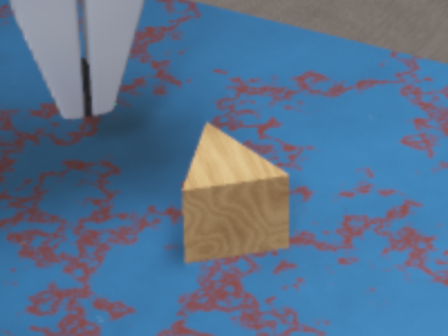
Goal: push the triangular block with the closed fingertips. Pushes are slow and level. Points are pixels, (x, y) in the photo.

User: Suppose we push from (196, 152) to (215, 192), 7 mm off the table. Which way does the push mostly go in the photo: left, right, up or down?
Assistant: down

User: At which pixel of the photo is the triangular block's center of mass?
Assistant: (226, 198)

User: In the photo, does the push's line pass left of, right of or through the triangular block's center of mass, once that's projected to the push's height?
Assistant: Through it

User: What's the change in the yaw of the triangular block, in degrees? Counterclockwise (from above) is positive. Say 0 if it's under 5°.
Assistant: 0
